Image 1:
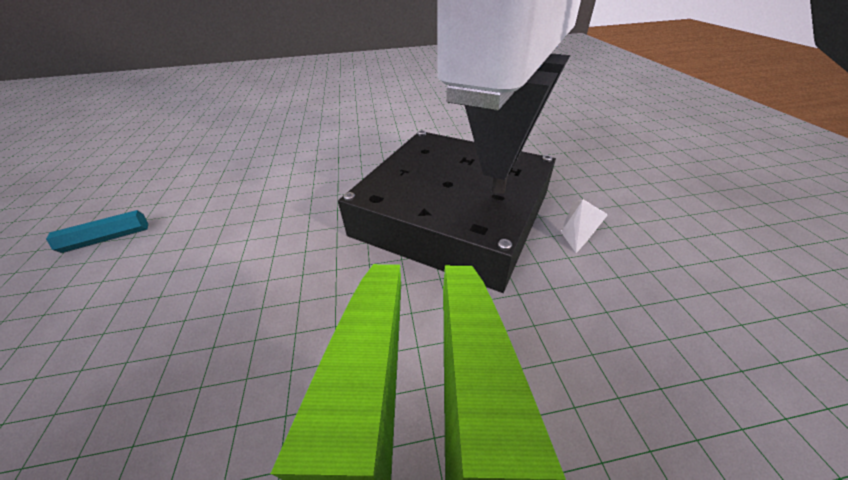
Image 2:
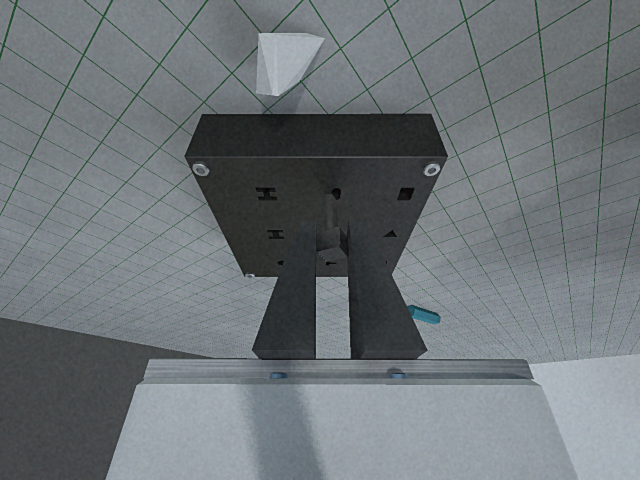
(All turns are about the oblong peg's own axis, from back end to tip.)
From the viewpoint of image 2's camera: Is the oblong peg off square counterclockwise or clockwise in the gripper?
Counterclockwise
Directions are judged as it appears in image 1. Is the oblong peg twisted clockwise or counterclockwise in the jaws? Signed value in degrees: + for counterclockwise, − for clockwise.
25
